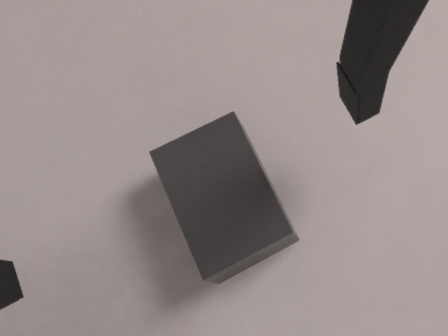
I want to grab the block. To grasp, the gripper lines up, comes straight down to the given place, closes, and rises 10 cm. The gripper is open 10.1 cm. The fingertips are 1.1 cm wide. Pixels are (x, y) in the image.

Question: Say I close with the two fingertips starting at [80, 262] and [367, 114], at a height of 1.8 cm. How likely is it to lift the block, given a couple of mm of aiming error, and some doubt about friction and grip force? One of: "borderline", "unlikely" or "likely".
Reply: borderline
